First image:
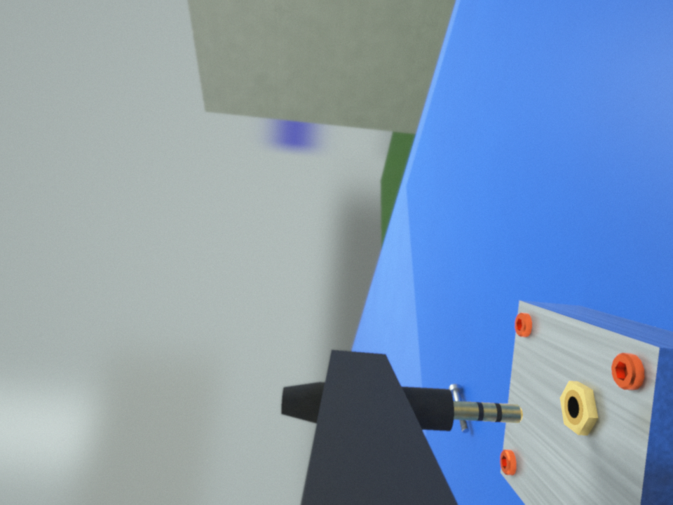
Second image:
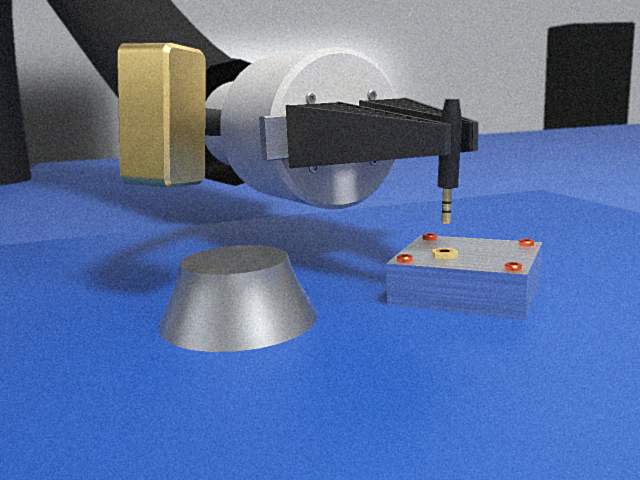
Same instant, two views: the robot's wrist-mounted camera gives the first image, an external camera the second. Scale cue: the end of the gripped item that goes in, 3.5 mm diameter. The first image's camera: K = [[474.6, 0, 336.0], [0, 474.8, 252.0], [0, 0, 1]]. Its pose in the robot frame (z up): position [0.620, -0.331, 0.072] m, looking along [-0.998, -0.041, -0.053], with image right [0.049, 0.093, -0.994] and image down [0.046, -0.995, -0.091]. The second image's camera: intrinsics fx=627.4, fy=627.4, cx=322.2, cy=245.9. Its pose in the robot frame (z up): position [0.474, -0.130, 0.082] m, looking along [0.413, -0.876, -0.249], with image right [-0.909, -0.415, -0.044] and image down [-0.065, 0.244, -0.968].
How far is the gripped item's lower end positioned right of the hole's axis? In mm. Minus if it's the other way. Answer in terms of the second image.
+0.4
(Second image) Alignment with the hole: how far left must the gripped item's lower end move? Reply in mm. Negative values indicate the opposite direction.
+0.4
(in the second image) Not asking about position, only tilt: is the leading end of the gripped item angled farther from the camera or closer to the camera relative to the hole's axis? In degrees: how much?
closer, 1 degree
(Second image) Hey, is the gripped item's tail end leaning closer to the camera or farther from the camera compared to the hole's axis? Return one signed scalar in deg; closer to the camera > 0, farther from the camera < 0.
-1
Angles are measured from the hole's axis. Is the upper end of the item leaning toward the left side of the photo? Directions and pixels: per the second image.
No
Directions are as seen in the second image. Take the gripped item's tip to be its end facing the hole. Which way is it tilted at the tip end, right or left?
left
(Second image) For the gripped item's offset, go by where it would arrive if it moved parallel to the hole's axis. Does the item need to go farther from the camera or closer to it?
Closer to the camera, by 2.0 mm.
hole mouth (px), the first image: [573, 407]
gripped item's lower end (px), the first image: [520, 413]
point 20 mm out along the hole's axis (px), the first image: [473, 399]
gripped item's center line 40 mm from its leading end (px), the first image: [315, 402]
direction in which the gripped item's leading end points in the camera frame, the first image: [1.00, 0.06, 0.01]
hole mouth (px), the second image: [444, 250]
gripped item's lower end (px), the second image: [445, 223]
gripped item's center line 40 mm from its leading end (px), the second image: [451, 116]
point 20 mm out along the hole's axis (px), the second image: [444, 199]
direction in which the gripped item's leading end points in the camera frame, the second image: [0.00, 0.97, 0.24]
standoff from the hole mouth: 10.5 mm
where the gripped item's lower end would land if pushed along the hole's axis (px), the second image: [445, 249]
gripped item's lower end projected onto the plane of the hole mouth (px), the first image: [572, 417]
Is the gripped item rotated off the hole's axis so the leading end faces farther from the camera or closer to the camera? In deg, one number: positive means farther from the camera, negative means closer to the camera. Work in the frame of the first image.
-3
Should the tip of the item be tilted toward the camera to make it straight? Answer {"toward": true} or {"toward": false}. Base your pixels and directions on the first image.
{"toward": false}
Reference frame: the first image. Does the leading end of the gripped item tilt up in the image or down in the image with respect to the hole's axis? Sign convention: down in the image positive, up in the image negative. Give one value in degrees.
-1
